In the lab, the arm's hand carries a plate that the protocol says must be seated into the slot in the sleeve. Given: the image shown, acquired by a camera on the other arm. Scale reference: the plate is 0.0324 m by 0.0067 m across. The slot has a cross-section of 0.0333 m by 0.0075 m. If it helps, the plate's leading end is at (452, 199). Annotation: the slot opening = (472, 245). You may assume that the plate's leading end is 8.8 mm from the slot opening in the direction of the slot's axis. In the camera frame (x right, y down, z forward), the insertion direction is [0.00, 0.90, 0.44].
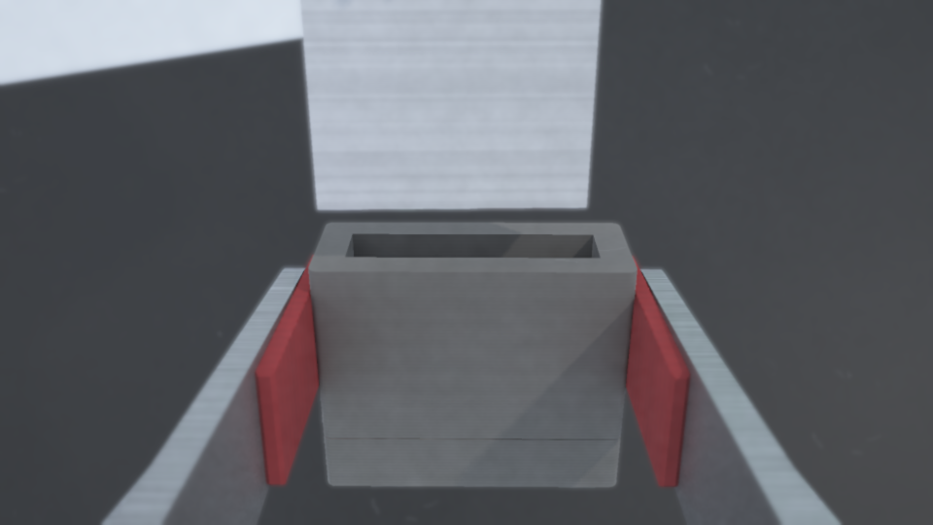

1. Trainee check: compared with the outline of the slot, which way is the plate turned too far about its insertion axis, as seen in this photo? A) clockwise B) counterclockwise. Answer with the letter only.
B
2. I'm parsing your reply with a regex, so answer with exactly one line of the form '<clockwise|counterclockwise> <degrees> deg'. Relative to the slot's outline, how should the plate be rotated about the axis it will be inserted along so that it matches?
clockwise 2.0 deg
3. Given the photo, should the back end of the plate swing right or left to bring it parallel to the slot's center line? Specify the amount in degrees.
Left, 0.1 deg
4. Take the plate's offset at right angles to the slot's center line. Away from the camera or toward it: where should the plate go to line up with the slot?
Away from it
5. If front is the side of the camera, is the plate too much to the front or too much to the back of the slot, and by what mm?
Too much to the front, 5.5 mm.
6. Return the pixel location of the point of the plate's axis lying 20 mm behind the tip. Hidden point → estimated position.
(451, 35)
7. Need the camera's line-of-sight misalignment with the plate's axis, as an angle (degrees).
68.5 deg
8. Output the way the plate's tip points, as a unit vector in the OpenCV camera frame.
[0.00, 0.90, 0.43]
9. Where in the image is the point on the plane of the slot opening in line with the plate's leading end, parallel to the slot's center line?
(452, 263)
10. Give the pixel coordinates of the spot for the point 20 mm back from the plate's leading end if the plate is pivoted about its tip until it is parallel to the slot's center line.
(450, 35)
